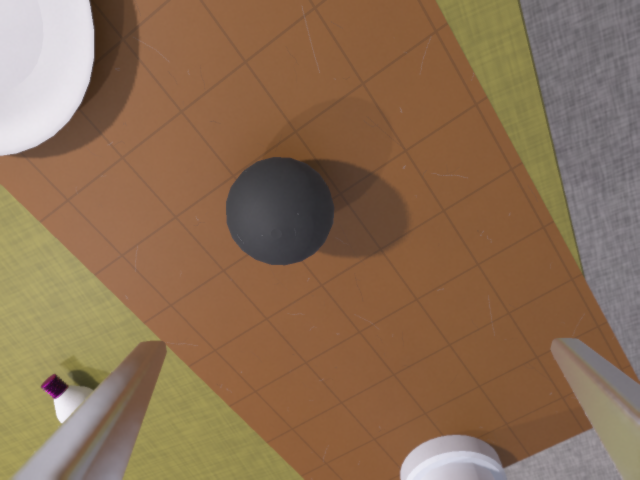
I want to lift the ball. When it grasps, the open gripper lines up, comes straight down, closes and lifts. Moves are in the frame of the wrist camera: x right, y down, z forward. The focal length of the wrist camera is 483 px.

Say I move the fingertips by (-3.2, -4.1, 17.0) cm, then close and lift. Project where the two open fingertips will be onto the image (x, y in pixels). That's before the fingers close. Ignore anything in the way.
(203, 214) and (360, 213)

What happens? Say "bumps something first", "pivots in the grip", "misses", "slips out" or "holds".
holds

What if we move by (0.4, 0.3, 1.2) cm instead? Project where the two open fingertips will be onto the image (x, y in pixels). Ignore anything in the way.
(196, 347) and (544, 344)

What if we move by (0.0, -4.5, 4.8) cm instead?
(210, 183) and (484, 182)
